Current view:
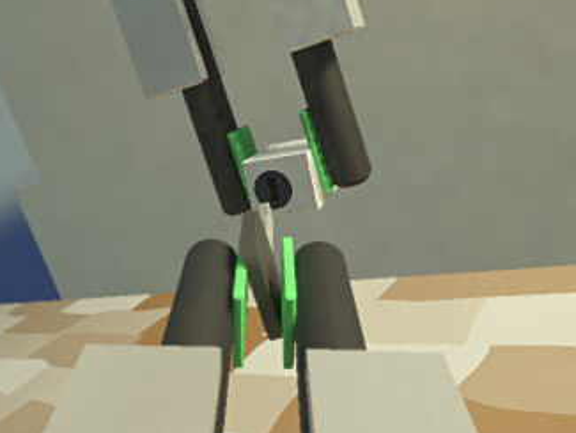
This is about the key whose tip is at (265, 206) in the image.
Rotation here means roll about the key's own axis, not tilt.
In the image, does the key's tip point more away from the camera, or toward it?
away

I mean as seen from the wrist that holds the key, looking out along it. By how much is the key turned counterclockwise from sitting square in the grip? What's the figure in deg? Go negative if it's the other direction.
18
